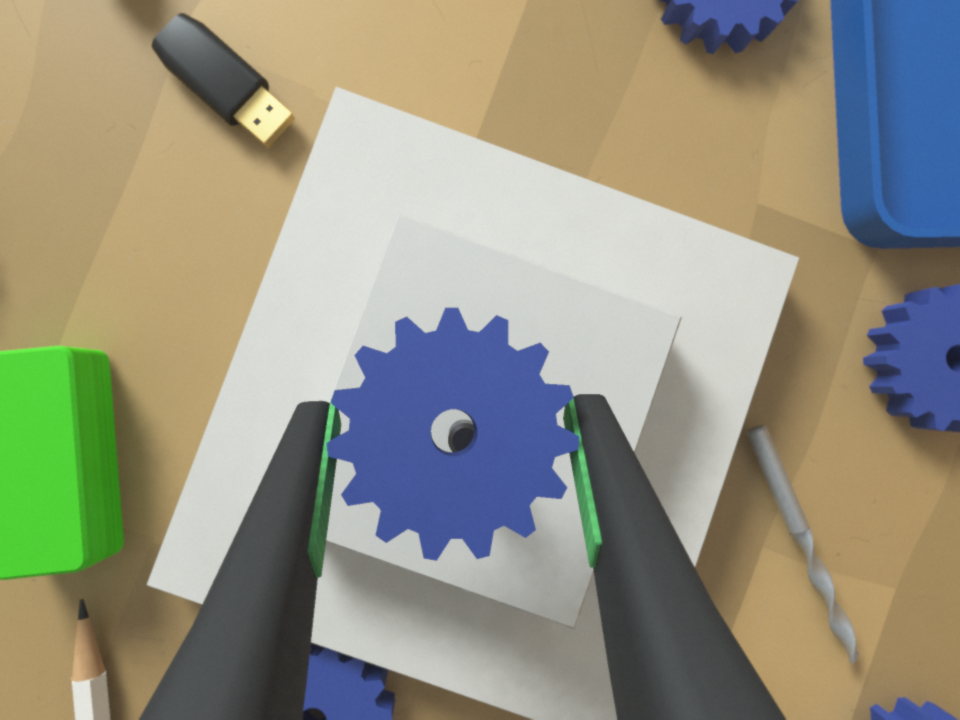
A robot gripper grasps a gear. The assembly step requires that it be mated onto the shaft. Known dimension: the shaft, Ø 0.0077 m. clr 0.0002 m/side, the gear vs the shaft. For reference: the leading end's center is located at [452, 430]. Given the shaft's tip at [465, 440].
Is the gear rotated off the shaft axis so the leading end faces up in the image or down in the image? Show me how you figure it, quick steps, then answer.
Leading end at [452, 430]
10 mm back along its center line: [454, 432]
If it were straight, that would be at [452, 434]
The difference has a component of 1.7 px up in the image
At about 5.78 px/mm, that's 1.7 / 5.78 = 0.3 mm
Its back end leans asin(0.3 / 10) = 2° that way, so its leading end points down in the image
Final answer: Down

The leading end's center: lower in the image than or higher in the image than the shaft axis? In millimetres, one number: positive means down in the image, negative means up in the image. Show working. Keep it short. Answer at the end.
Leading end at [452, 430], shaft at [465, 440]
Gap along the axis ≈ 21.1 mm
Pushed straight on, it lands at [452, 424]
Its miss has a component of 15.9 px up in the image
Scale that way ≈ 4.58 px/mm
Offset = 15.9 / 4.58 = 3.5 mm
Final answer: -3.5

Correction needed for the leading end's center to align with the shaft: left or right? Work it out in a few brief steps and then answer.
Leading end at [452, 430], shaft at [465, 440]
Gap along the axis ≈ 21.1 mm
Pushed straight on, it lands at [452, 424]
Its miss has a component of 12.7 px left
Scale that way ≈ 4.57 px/mm
Offset = 12.7 / 4.57 = 2.8 mm
Final answer: Right
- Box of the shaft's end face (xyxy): [452, 427, 478, 453]
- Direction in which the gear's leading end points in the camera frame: [-0.06, 0.07, 1.00]
